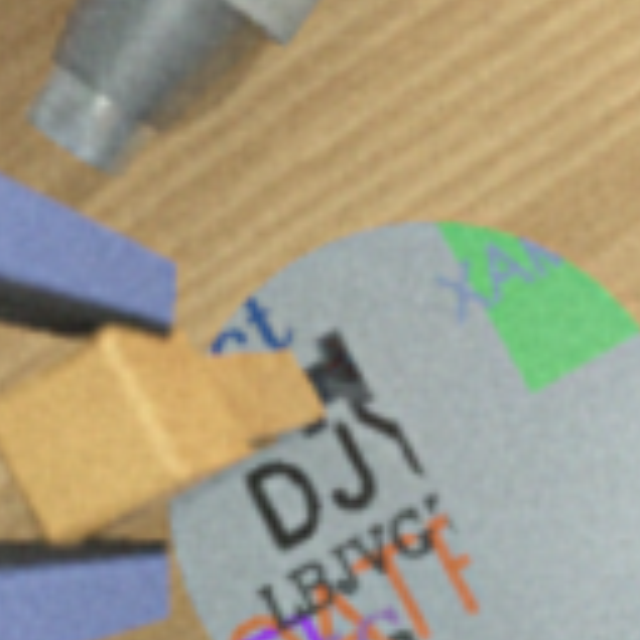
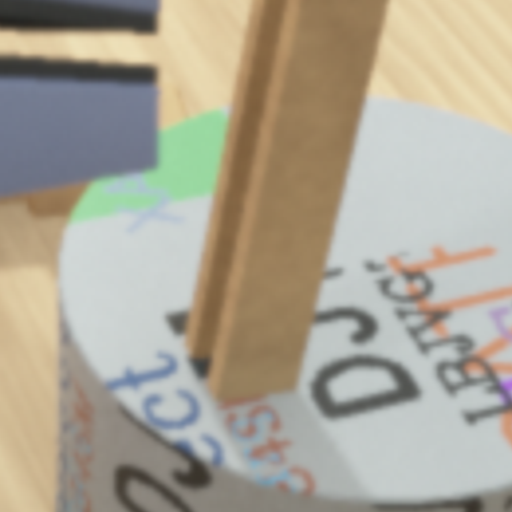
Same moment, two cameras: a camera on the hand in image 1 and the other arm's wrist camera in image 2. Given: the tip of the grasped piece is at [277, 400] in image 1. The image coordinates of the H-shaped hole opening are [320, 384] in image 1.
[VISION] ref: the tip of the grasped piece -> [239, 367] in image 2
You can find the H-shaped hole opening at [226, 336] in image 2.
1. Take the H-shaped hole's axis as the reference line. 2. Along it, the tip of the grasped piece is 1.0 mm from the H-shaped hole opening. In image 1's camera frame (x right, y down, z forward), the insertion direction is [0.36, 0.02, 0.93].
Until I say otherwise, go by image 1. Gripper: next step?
Swing the grasped piece's rear end 4 deg up in the image and 7 deg away from the camera, pivoting on its tip. Move the grasped piece 3 mm up in the image and 5 mm toward the camera. Then push it straight in.
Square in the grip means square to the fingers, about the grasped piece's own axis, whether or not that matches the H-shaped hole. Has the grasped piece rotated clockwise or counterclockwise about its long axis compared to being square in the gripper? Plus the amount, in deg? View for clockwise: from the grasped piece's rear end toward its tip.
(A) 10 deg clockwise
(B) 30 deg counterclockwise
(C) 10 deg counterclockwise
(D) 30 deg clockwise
B
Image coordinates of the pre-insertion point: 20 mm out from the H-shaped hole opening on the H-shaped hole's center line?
[278, 373]
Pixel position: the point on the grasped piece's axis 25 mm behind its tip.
[237, 409]
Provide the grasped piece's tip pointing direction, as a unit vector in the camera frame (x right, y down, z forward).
[0.26, -0.08, 0.96]
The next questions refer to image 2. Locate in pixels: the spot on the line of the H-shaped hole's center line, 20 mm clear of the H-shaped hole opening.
[236, 204]
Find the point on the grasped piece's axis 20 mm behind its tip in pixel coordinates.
[270, 226]
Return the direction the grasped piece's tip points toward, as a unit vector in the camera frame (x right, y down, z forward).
[-0.15, 0.84, 0.52]
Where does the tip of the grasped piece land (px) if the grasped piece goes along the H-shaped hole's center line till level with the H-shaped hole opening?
[239, 374]
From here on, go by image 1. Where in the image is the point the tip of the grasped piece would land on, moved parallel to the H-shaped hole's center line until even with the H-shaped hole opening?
[279, 400]
